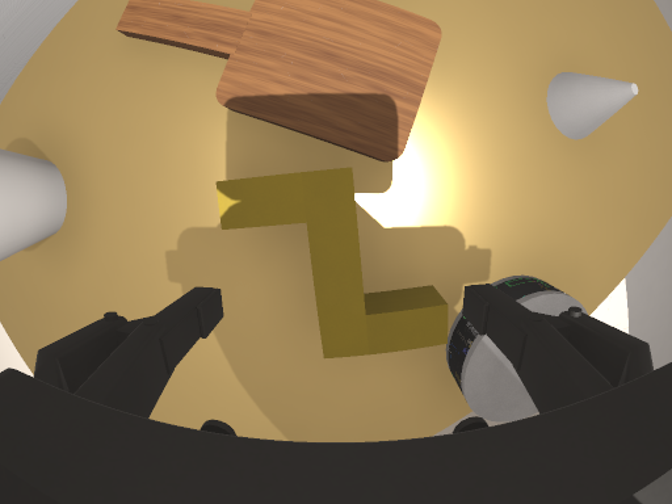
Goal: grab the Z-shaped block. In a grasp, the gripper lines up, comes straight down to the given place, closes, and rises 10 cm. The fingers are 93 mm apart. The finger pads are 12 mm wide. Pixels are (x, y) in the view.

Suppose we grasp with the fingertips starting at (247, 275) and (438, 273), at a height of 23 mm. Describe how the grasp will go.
It's held firmly, and lifts cleanly.
